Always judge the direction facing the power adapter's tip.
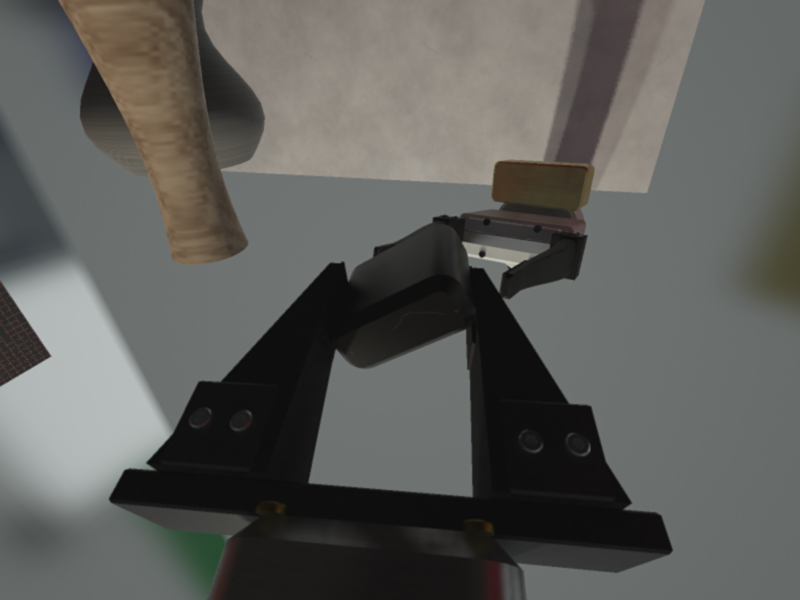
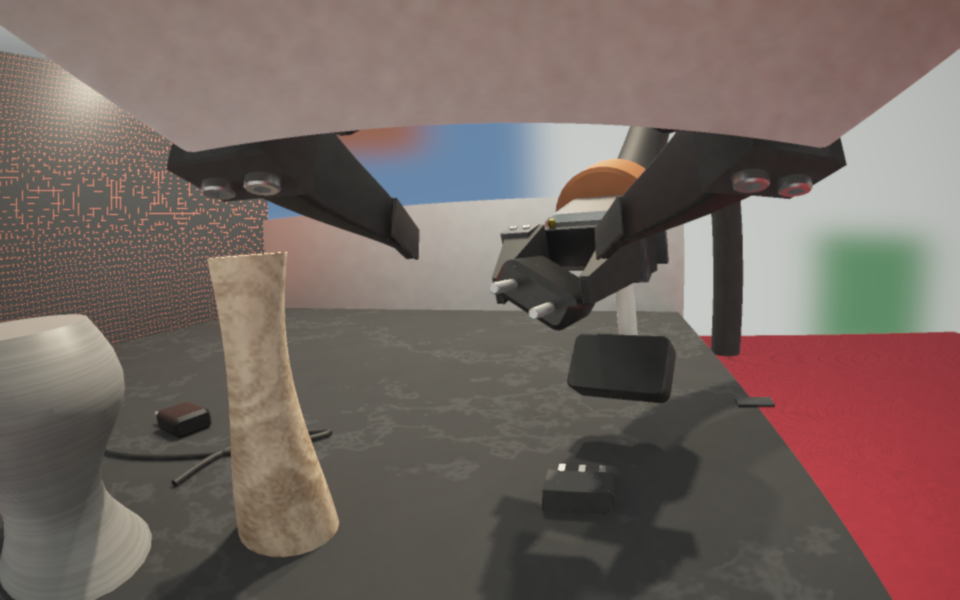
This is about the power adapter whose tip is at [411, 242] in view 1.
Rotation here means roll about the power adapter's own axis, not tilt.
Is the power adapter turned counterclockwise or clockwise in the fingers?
clockwise
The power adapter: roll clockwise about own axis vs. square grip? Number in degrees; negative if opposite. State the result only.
31
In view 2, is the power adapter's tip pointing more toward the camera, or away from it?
toward
